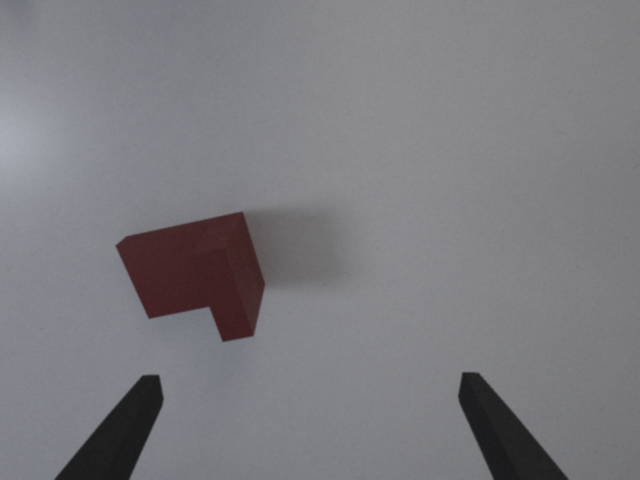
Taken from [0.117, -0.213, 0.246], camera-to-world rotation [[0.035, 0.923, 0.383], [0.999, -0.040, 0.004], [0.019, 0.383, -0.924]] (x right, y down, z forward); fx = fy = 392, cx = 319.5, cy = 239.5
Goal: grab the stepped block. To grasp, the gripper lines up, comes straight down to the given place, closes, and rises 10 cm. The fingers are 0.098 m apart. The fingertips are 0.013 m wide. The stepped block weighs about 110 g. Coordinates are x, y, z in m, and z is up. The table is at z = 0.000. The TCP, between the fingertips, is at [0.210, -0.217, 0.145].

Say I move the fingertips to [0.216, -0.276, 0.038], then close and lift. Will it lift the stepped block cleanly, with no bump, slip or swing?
Yes

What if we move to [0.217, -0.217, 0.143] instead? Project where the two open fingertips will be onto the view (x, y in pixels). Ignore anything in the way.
[169, 397] and [457, 395]

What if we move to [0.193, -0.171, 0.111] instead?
[301, 284] and [550, 283]

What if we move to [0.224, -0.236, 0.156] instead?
[97, 448] and [409, 445]
